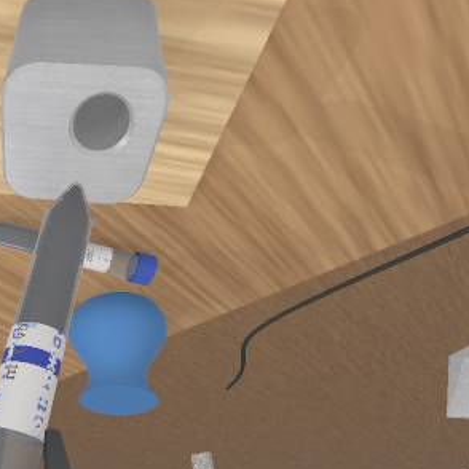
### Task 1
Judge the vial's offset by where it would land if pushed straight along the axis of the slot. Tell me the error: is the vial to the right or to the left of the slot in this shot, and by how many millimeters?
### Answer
To the left, 6.9 millimeters
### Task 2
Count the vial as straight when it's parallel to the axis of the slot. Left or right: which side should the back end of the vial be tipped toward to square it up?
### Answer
Right
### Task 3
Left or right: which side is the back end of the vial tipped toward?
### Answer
Left
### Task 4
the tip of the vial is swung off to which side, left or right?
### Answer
right
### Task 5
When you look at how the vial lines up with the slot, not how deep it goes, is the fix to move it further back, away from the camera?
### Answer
No
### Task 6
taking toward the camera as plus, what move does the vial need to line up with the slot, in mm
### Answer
+11.4 mm
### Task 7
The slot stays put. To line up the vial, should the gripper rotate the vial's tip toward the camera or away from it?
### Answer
Rotate the tip 5° away from the camera.
